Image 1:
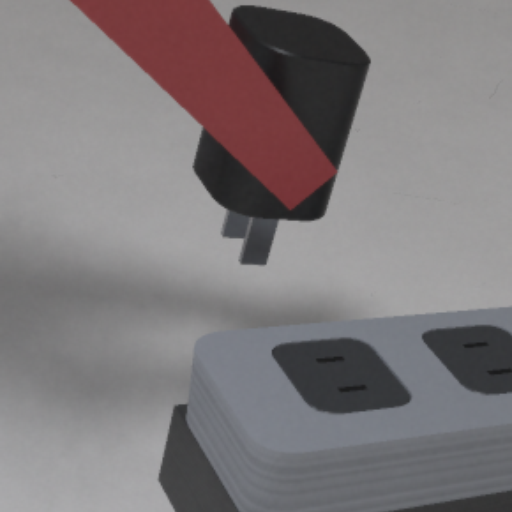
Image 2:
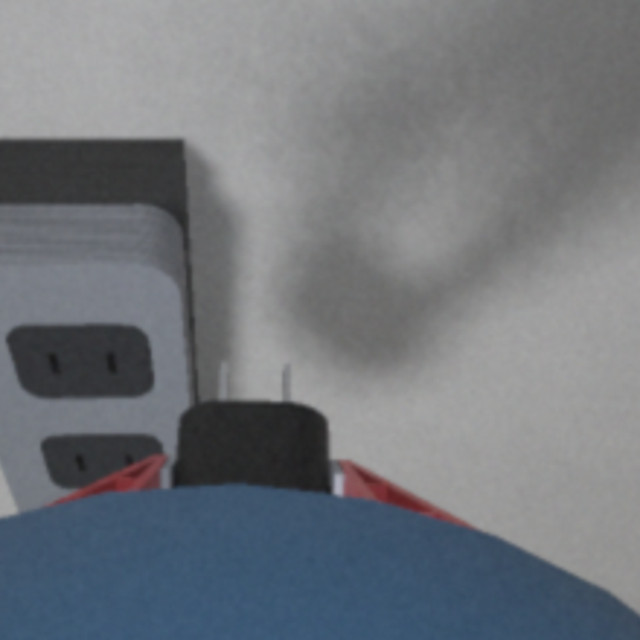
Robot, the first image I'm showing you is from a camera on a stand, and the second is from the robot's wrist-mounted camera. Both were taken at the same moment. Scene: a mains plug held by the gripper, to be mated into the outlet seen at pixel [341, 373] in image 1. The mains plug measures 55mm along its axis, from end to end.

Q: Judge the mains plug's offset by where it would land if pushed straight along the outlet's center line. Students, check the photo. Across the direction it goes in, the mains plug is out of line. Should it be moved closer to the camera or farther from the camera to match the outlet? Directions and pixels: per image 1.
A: Closer
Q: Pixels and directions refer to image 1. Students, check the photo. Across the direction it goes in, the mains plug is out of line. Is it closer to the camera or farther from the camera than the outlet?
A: Farther
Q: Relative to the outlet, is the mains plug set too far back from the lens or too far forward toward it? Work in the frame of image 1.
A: Too far back from the lens, 30 mm.
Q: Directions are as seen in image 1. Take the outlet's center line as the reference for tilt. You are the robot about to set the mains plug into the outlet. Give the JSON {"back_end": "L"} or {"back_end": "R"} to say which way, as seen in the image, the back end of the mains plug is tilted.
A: {"back_end": "R"}
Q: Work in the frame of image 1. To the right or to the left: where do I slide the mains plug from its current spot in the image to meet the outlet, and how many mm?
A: To the right, 26 mm
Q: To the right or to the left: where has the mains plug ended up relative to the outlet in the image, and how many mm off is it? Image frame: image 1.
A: To the left, 26 mm
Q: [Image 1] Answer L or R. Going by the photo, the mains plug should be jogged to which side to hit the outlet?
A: R
